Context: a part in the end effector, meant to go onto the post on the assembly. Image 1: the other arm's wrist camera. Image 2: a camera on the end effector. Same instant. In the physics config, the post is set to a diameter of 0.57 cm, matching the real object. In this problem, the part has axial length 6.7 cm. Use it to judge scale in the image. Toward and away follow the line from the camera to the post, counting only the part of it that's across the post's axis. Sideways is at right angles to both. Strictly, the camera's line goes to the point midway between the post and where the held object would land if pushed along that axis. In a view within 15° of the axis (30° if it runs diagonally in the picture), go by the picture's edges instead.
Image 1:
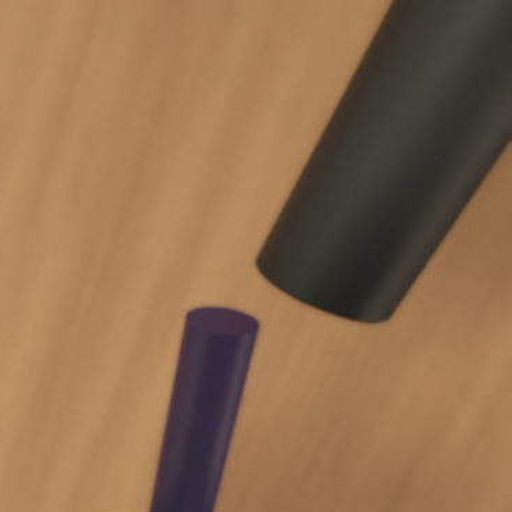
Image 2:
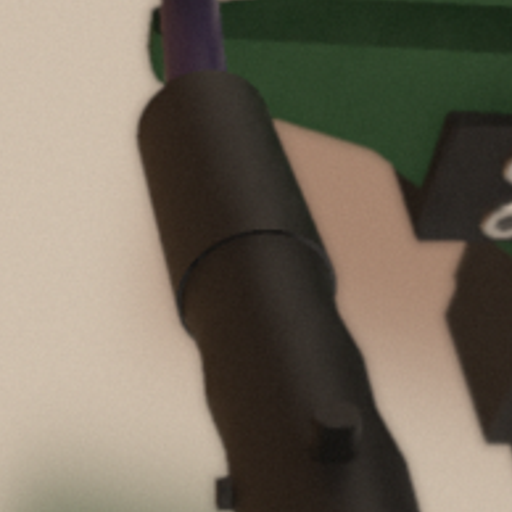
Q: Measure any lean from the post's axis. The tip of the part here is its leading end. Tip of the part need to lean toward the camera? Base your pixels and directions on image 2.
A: Yes
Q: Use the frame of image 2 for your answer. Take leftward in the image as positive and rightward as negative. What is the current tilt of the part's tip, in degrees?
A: 6°
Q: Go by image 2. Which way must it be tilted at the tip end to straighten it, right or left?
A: right
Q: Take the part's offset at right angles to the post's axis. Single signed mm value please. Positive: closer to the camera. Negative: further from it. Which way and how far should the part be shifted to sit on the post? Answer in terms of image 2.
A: -8
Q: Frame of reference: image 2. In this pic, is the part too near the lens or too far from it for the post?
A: Too near
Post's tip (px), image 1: (222, 320)
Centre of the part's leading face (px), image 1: (319, 289)
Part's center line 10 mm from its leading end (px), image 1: (393, 166)
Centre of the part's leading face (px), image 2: (201, 128)
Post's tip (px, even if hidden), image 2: (206, 177)
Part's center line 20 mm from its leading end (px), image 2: (246, 265)
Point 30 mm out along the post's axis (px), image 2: (235, 464)
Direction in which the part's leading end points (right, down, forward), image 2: [0.01, -0.58, 0.81]
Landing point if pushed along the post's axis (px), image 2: (199, 111)
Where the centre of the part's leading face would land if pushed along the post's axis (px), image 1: (312, 315)
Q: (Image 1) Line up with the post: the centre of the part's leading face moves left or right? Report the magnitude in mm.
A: 6 mm left
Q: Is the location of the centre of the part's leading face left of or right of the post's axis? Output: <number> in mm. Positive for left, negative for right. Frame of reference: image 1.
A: -6
